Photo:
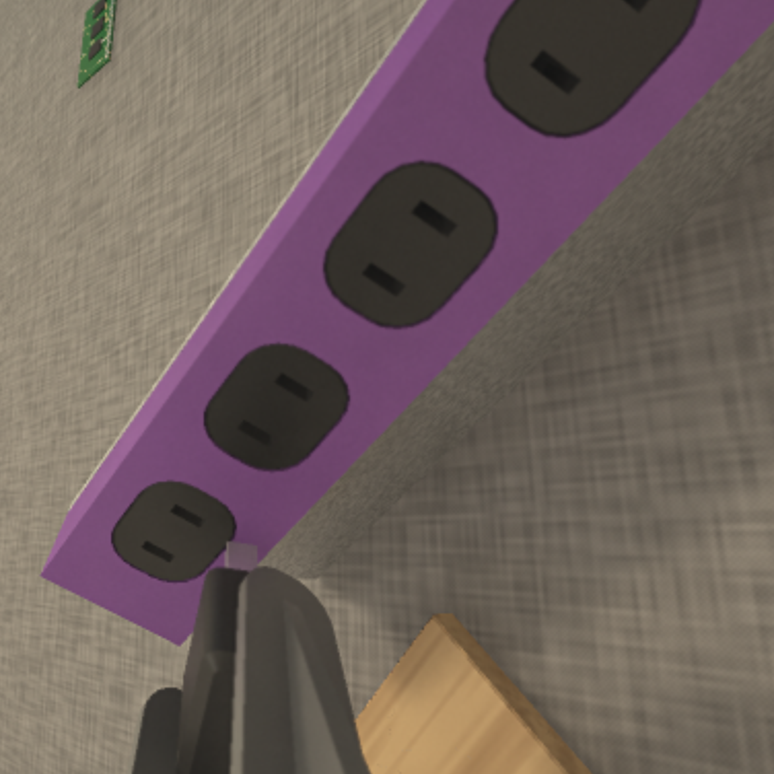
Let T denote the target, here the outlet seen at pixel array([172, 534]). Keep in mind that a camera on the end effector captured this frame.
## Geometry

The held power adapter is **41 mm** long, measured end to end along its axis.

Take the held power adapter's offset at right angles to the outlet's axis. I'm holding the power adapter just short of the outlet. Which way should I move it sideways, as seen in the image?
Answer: Left.
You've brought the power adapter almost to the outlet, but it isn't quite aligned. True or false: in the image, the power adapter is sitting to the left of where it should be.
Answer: False
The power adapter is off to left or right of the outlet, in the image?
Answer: Right
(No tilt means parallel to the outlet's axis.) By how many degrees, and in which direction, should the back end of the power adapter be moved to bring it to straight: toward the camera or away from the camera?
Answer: 8°, away from the camera
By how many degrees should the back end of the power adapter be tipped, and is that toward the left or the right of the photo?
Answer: 4°, toward the left.
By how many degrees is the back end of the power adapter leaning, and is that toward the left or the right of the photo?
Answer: 4°, toward the right.
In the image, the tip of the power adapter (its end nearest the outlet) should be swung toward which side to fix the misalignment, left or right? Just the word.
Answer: right
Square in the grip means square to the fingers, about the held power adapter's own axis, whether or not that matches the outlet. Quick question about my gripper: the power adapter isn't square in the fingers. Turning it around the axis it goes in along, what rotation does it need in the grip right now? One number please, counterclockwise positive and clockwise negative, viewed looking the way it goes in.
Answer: -22°
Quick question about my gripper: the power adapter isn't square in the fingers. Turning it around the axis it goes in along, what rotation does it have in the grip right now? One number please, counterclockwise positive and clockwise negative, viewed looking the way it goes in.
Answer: 22°
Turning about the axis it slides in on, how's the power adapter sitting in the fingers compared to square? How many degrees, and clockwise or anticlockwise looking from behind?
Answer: 22 degrees anticlockwise
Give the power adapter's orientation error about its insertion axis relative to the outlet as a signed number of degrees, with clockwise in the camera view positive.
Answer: -22°
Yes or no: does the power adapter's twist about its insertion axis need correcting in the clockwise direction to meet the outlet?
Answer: Yes
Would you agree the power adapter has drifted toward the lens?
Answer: No
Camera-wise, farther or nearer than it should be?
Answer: Farther
